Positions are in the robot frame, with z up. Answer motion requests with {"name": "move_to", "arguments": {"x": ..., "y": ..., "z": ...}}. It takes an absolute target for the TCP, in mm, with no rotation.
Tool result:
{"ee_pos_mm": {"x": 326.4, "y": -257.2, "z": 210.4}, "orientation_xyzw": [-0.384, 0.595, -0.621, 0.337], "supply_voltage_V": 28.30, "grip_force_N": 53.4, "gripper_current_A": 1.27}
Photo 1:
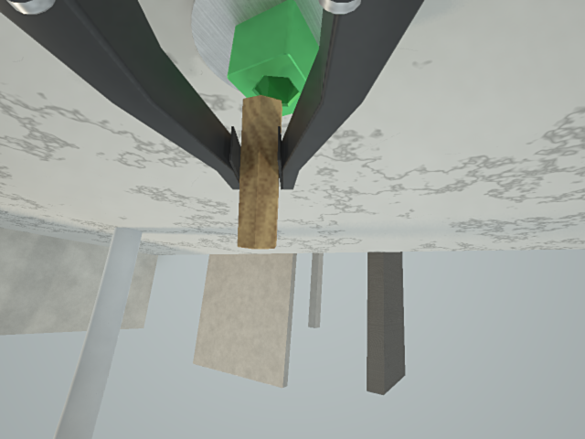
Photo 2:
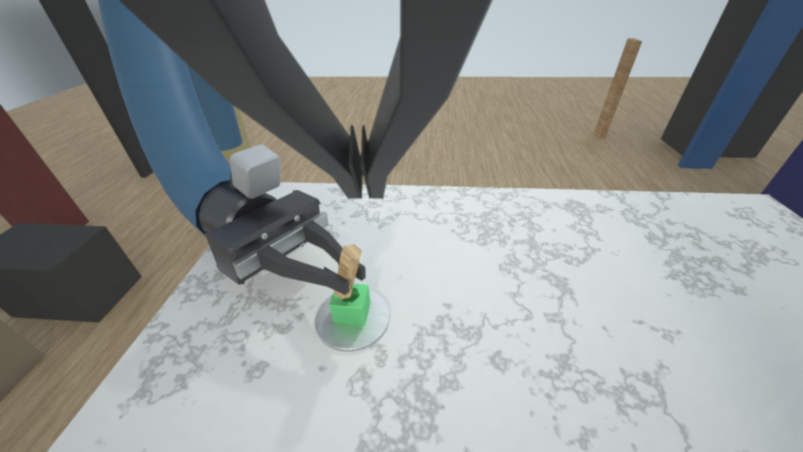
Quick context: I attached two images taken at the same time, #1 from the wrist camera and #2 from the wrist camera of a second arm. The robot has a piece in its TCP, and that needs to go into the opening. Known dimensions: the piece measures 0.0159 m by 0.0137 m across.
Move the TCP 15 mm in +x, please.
{"name": "move_to", "arguments": {"x": 341.4, "y": -257.2, "z": 210.4}}
